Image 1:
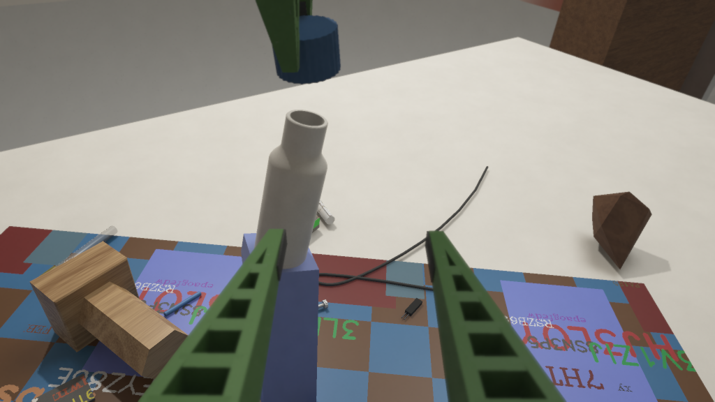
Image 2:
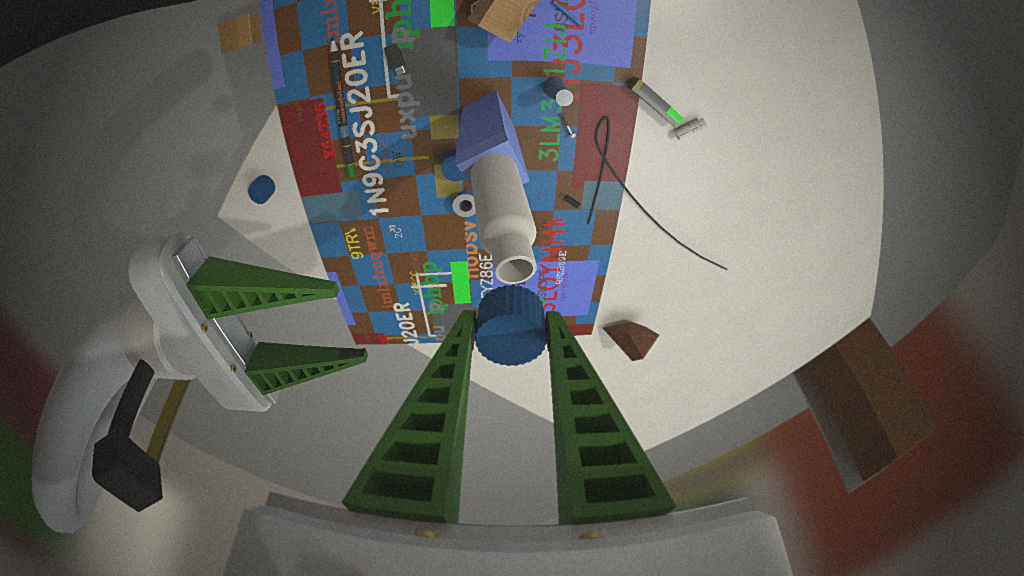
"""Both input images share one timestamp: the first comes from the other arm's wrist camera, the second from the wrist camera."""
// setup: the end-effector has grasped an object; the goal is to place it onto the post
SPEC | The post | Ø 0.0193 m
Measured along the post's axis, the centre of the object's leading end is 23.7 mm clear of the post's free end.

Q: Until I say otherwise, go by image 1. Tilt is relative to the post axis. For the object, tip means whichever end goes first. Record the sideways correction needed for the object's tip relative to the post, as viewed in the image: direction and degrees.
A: Left, 16.4°

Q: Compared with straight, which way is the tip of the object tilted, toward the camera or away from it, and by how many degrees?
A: Away from the camera, 8.8°

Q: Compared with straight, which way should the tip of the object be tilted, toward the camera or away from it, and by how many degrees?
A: Toward the camera, 8.8°

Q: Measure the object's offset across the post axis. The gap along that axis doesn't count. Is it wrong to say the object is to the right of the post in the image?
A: Yes

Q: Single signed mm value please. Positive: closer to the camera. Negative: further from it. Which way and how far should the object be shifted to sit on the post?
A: -6
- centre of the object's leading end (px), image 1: [308, 69]
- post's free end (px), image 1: [307, 118]
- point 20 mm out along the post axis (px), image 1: [316, 75]
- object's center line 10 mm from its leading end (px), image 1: [305, 46]
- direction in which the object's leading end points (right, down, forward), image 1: [0.04, 0.76, 0.65]
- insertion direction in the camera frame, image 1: [-0.24, 0.82, 0.51]
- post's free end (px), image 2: [515, 271]
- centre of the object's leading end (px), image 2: [511, 311]
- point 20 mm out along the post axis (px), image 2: [523, 306]
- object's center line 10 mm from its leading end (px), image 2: [511, 328]
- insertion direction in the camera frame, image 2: [-0.16, -0.78, 0.60]
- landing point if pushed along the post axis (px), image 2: [502, 267]
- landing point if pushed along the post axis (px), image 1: [298, 121]

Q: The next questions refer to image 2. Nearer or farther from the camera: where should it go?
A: farther
